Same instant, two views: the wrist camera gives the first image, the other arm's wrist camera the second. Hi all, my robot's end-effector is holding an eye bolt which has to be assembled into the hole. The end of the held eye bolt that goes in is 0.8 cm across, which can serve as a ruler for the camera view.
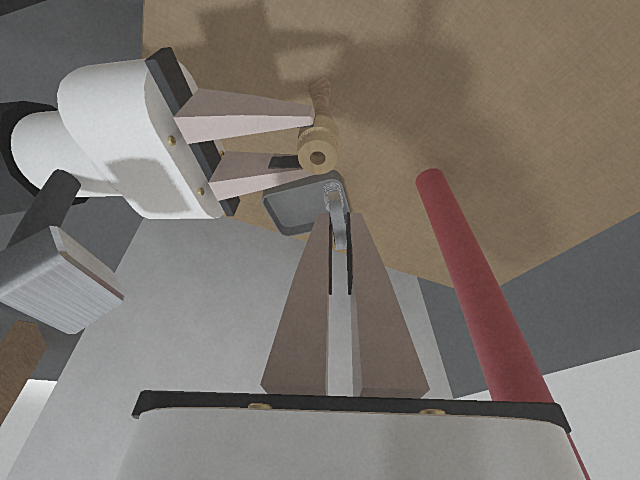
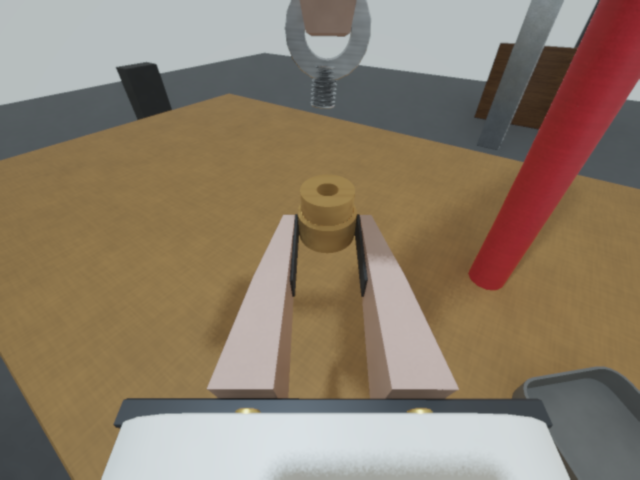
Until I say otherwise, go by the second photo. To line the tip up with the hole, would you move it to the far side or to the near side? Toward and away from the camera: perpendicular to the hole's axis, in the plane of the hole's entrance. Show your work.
The second photo: tip at (322, 105), hole at (327, 189)
The first photo: tip at (331, 188), hole at (317, 158)
Let g be the gap along the axis, d the offset away from the second photo's camera, and s the offset to the right in the second photo
s ≈ -2.0 mm
In the second photo it looks 27.0 mm out along the axis: 0.82 g + 0.58 d + 0.01 s = 27.0
In the first photo it looks 7.3 mm across the axis (right is positive): 0.98 d + 0.17 s = 7.3
Solving: g = 27.4 mm, d = 7.8 mm
Answer: Near side
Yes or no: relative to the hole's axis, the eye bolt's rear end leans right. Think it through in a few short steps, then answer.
Tip at (322, 105)
10 mm back along its center line: (325, 70)
If it were straight, that would be at (322, 71)
The difference has a component of 2.4 px right
At about 3.3 px/mm, that's 2.4 / 3.3 = 0.7 mm
Its rear end leans asin(0.7 / 10) = 4° that way, so its tip points left
Answer: Yes
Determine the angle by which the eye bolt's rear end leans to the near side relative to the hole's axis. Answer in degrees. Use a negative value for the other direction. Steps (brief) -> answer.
If it were straight, the eye bolt would be seen about 70° from end-on
It's seen about 77° from end-on
Its rear end leans 77 - 70 = 7° to the far side, so its tip points to the near side
Answer: -7
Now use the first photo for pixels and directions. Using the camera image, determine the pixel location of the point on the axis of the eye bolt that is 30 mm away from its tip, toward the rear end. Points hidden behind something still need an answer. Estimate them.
(340, 240)
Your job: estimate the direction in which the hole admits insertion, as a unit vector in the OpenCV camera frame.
[0.03, -0.76, 0.64]
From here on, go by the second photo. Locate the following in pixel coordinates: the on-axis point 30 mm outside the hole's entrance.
(329, 107)
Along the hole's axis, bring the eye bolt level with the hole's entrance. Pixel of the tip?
(322, 178)
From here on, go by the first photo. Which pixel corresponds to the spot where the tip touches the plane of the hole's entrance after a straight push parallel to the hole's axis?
(332, 153)
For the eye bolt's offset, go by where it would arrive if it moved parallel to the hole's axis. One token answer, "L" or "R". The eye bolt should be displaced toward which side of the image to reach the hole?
L
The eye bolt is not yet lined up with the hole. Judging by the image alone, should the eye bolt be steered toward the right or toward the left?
Toward the left
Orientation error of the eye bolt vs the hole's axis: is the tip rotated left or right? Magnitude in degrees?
Left, 7 degrees
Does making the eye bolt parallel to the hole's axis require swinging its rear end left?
Yes
